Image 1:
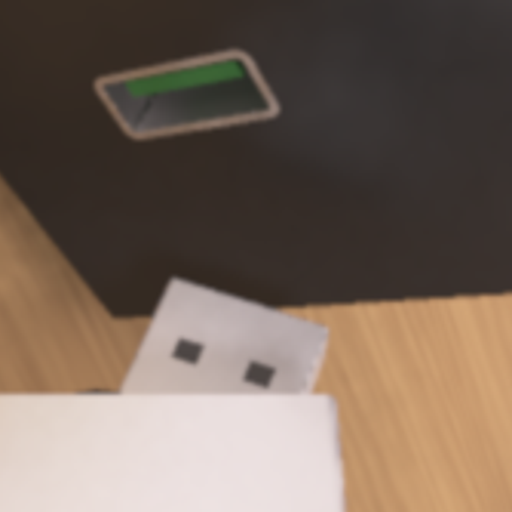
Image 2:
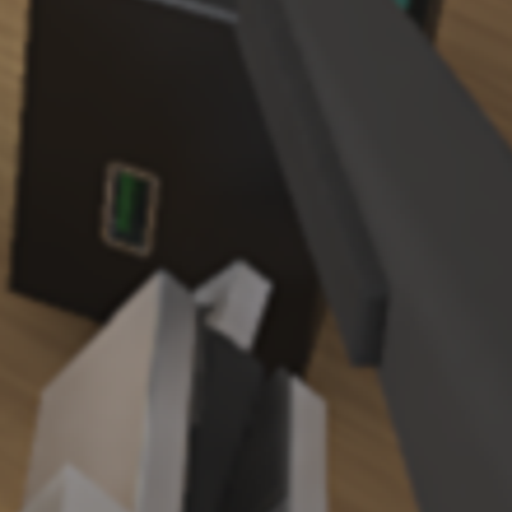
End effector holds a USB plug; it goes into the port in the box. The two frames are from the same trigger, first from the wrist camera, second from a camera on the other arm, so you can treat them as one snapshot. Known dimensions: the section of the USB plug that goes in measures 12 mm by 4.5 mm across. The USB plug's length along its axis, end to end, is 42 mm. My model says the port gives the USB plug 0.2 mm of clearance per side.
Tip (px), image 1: (248, 318)
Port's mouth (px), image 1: (184, 96)
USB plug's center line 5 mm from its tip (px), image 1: (225, 372)
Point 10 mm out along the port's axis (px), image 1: (131, 199)
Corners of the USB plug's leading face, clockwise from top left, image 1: (172, 275), (330, 325), (323, 360), (171, 311)
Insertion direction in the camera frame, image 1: [0.36, -0.78, 0.50]
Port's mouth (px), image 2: (129, 209)
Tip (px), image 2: (224, 293)
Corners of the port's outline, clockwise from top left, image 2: (114, 166), (153, 179), (145, 251), (107, 238)
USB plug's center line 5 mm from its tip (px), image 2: (213, 326)
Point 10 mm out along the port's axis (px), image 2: (104, 271)
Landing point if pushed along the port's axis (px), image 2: (244, 238)
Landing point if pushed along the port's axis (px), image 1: (285, 231)

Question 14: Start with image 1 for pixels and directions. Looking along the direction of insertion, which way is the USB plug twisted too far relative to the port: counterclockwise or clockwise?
clockwise

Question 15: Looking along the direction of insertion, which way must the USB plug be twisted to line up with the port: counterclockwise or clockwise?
counterclockwise

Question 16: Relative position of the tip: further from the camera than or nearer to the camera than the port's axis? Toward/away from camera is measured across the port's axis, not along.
Further

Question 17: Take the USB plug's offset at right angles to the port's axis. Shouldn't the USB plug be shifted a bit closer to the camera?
Yes

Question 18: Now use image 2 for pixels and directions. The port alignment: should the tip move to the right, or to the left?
Left

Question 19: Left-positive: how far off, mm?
-14 mm
